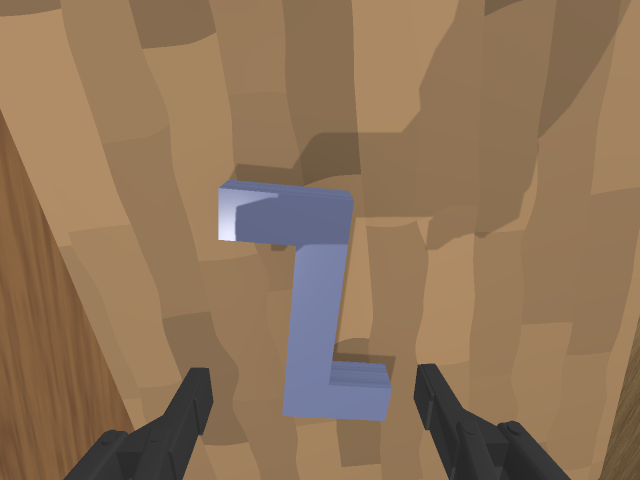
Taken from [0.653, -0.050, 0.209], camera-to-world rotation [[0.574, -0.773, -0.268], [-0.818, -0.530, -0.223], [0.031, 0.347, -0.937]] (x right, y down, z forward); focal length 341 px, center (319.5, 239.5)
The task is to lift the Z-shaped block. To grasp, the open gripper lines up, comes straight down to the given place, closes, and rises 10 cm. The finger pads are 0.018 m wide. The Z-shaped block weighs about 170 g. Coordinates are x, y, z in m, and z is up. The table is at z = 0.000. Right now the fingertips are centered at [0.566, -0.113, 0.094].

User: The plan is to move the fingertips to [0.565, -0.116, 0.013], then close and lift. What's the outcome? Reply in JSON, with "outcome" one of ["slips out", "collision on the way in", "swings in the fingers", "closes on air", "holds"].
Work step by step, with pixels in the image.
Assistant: Open fingertips: [249, 295] and [382, 293]
Their height above the table: 0.013 m
Way in: clear.
The fingers overlap it by 0.012 m from their tips.
Width at the pads: 0.031 m
Once gripped, the pads press on it about 5° from head-on.
Weight: about 170 g
Center of mass: [313, 310], 0.012 m horizontally from the middle of where it's gripped
The pads can hold that.
Answer: {"outcome": "holds"}
